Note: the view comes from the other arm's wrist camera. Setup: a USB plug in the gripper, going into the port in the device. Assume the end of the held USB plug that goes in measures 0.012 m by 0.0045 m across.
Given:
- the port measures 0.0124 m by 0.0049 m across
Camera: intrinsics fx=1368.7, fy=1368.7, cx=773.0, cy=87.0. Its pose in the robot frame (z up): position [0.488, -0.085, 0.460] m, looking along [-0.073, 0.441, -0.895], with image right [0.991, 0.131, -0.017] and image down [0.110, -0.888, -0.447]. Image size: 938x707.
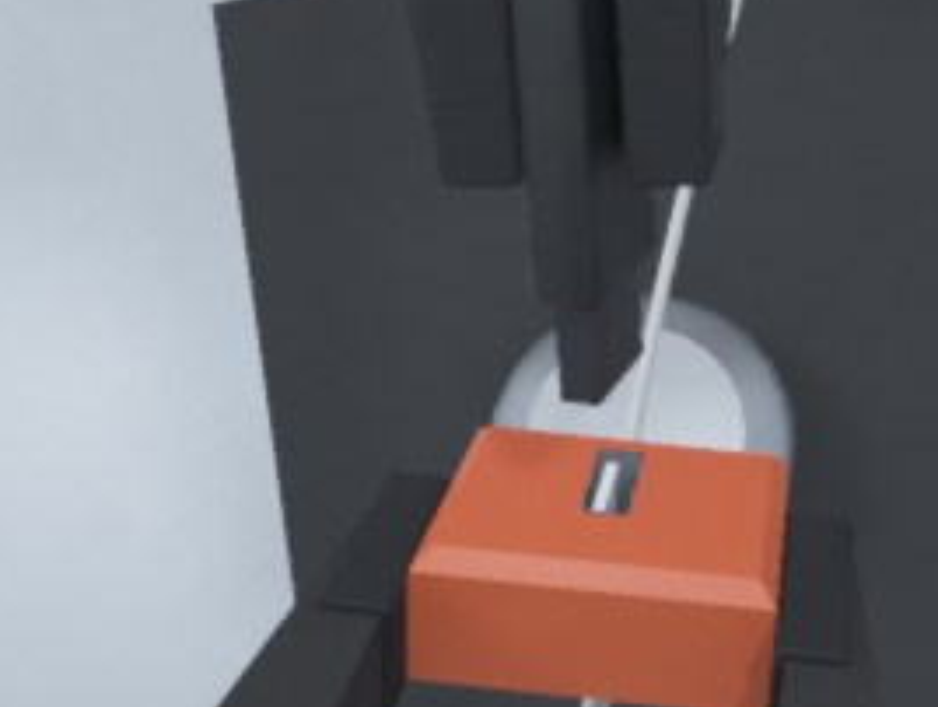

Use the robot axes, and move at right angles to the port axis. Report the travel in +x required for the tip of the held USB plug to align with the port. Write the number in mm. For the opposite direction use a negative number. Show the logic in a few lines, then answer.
Move right ≈ 1.7 mm, along [0.98, 0.13, -0.14]
Move away from the camera ≈ 11.8 mm, along [-0.19, 0.67, -0.71]
x: 1.7 × 0.98 + 11.8 × -0.19 = -0.6 mm
Final answer: -0.6
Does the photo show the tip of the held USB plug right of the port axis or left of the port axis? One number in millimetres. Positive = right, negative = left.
-1.7
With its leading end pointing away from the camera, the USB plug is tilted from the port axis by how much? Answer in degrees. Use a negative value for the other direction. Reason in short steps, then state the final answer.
If it were straight, the USB plug would be seen about 61° from end-on
It's seen about 62° from end-on
Its back end leans 62 - 61 = 1° away from the camera, so its leading end points toward the camera
Final answer: -1
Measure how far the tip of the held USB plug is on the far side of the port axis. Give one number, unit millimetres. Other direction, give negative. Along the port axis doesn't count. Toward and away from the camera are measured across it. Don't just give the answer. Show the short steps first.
Leading end at [603, 377], port at [613, 481]
Gap along the axis ≈ 20.4 mm
Pushed straight in, it lands at [594, 542]
Its miss has a component of 61.5 px toward the camera
Scale that way ≈ 5.22 px/mm
Offset = 61.5 / 5.22 = 11.8 mm
Final answer: -11.8
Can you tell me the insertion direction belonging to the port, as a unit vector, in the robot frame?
[0.00, -0.73, -0.69]
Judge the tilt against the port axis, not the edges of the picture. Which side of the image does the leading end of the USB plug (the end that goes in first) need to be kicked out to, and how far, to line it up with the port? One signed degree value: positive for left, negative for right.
6°
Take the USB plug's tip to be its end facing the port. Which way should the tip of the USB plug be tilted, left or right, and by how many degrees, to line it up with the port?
Left, 6 degrees
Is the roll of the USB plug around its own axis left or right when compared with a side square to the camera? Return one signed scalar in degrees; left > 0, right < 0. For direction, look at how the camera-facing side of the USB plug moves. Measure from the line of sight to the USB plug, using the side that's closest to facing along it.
+25
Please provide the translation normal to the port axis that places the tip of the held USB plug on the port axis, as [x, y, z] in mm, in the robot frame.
[-0.5, 8.2, -8.6]
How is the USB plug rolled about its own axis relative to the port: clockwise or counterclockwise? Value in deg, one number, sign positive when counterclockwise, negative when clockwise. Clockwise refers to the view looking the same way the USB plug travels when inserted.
-14
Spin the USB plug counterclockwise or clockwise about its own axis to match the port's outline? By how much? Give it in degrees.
Counterclockwise, 14°
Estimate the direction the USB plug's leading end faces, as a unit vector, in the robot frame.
[0.10, -0.72, -0.68]
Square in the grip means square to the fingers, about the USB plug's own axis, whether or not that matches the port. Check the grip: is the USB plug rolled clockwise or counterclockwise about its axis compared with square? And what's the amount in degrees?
Clockwise, 14°
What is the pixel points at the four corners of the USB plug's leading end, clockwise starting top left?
[606, 349], [644, 353], [600, 408], [559, 402]
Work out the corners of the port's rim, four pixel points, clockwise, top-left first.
[601, 450], [641, 454], [625, 514], [582, 509]
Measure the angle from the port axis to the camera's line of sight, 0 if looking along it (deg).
57°
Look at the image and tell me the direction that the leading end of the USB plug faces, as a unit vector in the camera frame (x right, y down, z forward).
[0.02, 0.96, 0.28]
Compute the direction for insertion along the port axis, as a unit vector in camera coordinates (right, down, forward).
[-0.08, 0.95, 0.29]
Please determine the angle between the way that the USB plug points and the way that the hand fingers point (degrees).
0°
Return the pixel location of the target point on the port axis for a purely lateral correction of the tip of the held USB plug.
[622, 325]
